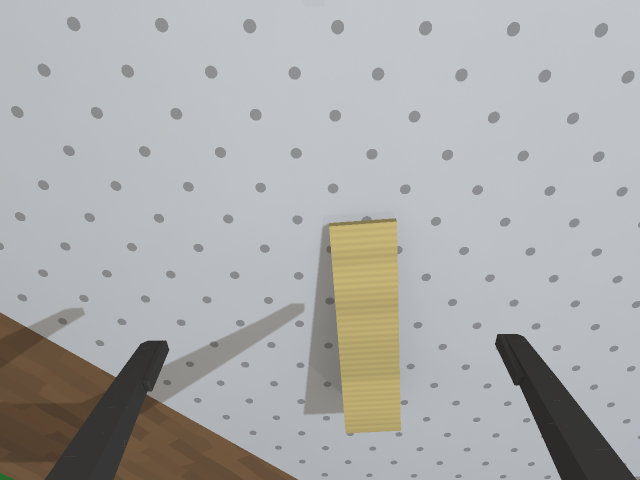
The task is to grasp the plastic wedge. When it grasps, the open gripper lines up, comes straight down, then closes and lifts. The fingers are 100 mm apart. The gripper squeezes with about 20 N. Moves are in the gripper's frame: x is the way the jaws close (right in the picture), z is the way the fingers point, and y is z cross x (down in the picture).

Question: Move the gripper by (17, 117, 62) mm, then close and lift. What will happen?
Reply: The fingers miss it, and close on air.

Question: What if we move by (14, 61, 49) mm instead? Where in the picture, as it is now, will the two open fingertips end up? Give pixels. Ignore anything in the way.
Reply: (255, 362) and (465, 358)

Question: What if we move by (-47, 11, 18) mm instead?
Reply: (59, 333) and (337, 328)
